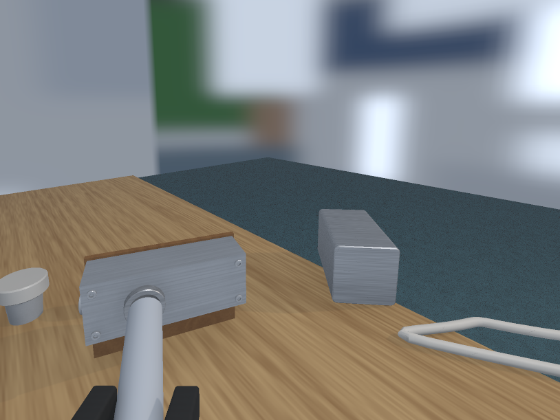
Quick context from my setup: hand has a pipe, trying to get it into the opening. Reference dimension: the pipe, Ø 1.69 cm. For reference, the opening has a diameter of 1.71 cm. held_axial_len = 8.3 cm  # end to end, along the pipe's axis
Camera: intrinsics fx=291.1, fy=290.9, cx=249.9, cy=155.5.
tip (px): (145, 311)
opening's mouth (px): (145, 308)
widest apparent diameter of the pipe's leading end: 35 px
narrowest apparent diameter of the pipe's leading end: 26 px
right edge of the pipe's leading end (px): (162, 308)
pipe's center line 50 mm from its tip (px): (139, 413)
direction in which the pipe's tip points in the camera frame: [-0.29, -0.25, 0.92]
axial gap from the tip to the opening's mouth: 13 mm
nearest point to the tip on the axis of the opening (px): (146, 323)
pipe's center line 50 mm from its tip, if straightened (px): (151, 397)
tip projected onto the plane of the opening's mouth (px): (144, 296)
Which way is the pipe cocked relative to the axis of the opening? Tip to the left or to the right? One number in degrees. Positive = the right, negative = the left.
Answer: 5
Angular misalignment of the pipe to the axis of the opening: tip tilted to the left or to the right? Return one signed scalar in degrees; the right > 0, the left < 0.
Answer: 5
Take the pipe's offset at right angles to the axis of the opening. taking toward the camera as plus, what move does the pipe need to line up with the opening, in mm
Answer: -8 mm
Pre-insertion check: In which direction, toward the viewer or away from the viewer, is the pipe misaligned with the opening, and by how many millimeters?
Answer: Toward the viewer, 8 mm
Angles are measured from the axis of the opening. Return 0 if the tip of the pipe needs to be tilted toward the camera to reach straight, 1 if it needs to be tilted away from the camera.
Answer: 1
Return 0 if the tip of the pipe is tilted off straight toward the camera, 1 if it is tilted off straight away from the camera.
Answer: 0
